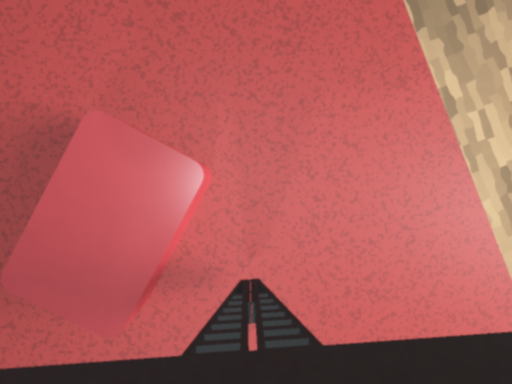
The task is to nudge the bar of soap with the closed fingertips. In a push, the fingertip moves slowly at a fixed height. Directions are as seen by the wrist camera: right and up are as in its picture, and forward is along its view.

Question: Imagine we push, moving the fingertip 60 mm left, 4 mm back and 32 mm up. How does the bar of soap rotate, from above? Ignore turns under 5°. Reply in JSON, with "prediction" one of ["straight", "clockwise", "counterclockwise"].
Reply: {"prediction": "straight"}
